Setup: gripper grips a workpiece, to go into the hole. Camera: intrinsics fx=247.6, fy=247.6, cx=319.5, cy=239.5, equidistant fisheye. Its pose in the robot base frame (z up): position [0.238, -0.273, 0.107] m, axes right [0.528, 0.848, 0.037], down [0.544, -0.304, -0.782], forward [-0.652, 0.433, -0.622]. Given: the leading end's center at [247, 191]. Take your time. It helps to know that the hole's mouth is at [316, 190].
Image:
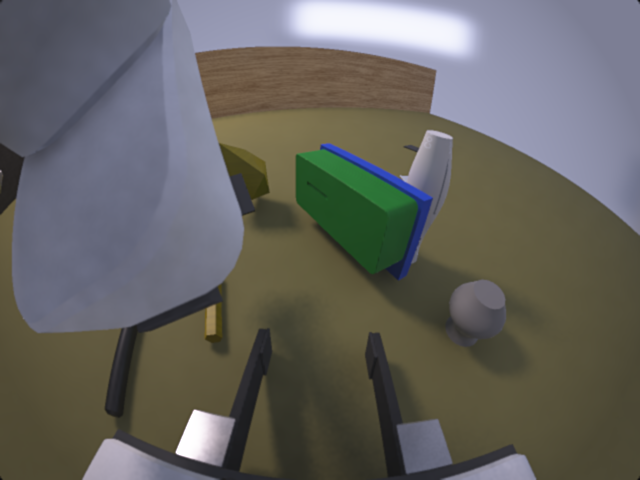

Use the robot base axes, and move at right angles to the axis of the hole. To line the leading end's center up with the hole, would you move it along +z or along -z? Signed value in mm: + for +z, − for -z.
-10.5

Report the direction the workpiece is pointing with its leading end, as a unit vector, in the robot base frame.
[0.05, 0.99, 0.09]

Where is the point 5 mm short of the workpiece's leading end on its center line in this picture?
[239, 194]

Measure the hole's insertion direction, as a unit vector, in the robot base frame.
[0.00, 1.00, 0.00]

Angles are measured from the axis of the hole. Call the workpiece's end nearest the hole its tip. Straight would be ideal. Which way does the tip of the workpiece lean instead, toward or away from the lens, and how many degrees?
Toward the lens, 5°

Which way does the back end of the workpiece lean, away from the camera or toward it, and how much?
Away from the camera, 5 degrees.

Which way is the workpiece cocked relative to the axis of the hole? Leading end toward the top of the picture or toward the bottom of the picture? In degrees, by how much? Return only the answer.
Up, 3°

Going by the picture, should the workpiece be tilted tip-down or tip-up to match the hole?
tip-down

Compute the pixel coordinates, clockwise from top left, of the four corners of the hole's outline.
[306, 180], [327, 196], [327, 200], [306, 184]

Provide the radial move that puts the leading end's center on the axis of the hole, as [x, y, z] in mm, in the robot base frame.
[-0.6, 0.0, -10.5]

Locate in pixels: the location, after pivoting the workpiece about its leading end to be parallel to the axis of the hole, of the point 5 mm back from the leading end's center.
[239, 194]

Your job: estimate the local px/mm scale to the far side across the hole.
0.8

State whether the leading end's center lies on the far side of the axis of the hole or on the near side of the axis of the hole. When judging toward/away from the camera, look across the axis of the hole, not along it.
Near side

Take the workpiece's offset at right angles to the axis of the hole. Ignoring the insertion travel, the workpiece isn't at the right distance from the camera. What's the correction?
Move it farther from the camera.

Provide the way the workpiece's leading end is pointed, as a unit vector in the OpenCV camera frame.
[0.87, -0.34, 0.34]

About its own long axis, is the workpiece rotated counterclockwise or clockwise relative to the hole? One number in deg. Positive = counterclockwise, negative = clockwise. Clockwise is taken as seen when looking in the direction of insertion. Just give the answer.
-34

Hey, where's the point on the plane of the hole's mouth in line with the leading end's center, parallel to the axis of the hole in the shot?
[317, 175]
